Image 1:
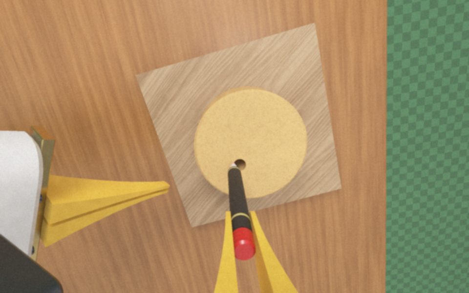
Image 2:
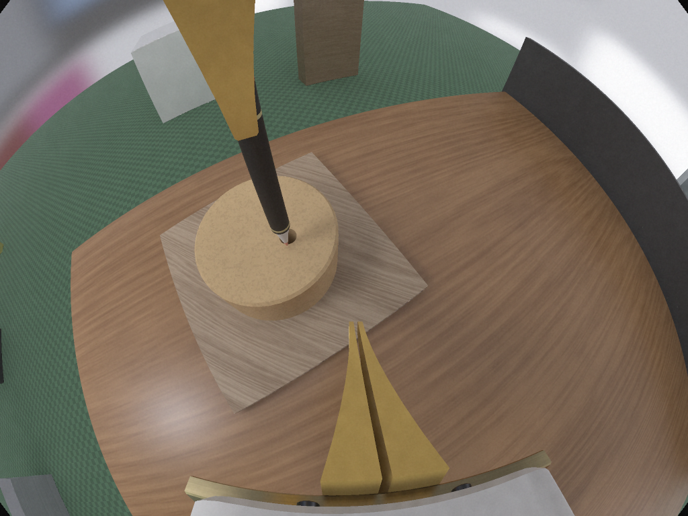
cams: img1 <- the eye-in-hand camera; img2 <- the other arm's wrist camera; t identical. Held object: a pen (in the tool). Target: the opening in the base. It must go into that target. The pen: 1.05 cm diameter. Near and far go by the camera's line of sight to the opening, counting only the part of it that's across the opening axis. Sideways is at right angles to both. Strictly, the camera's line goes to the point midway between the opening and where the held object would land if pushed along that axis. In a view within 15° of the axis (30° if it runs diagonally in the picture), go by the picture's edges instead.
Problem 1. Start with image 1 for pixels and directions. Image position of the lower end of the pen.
(233, 162)
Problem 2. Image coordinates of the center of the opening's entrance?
(239, 164)
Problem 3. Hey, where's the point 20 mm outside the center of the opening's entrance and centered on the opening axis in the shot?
(241, 173)
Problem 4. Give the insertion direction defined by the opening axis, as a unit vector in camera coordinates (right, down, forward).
[-0.03, -0.29, 0.96]
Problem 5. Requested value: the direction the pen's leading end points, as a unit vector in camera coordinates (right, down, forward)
[-0.02, -0.28, 0.96]
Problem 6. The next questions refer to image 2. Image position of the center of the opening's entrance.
(287, 236)
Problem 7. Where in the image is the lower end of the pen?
(287, 245)
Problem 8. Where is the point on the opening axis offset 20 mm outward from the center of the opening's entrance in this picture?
(282, 218)
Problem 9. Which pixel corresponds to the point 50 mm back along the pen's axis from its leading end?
(269, 193)
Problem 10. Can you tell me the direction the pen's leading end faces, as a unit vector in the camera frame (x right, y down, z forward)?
[-0.03, 0.42, 0.91]
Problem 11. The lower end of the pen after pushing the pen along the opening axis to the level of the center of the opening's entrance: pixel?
(287, 245)
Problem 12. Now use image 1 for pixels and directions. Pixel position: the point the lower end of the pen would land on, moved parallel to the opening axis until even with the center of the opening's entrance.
(233, 162)
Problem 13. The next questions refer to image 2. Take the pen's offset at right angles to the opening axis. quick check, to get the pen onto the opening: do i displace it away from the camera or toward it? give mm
away from the camera, 5.8 mm
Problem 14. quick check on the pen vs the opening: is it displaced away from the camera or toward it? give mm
toward the camera, 5.8 mm
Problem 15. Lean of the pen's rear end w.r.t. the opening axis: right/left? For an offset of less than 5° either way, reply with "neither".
neither
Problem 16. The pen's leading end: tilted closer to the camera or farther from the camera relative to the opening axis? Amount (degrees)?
0°
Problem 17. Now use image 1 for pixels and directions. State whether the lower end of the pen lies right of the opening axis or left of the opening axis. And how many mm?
left, 5.4 mm
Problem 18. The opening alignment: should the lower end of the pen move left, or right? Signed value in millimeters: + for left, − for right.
-5.4
